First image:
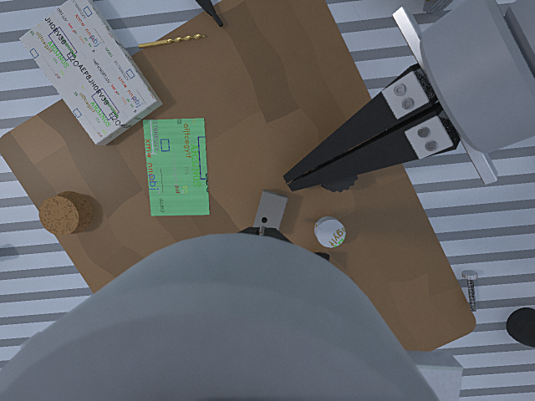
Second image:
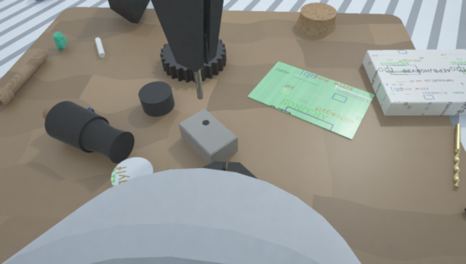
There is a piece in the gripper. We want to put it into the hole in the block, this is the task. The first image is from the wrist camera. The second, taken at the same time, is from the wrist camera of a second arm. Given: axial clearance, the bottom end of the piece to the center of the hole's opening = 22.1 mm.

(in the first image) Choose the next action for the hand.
Move the piece 2 mm toward the top of the picture. Then push it straight in.
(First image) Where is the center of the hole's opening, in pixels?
(264, 220)
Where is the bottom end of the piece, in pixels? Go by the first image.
(263, 228)
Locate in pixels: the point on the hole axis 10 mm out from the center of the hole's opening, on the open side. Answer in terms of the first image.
(264, 222)
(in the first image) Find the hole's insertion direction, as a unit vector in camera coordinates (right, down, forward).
[0.02, -0.15, 0.99]
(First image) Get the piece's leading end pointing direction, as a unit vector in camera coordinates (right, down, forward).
[0.02, -0.13, 0.99]
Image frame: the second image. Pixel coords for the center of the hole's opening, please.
(205, 122)
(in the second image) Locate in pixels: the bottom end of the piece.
(200, 97)
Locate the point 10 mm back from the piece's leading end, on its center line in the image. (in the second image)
(199, 85)
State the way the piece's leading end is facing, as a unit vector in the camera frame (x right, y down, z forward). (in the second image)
[0.01, 0.65, 0.76]
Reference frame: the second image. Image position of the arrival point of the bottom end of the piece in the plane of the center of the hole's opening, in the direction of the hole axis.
(203, 121)
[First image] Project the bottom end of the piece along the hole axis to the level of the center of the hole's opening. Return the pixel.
(264, 222)
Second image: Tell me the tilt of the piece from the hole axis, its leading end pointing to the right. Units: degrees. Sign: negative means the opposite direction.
-1
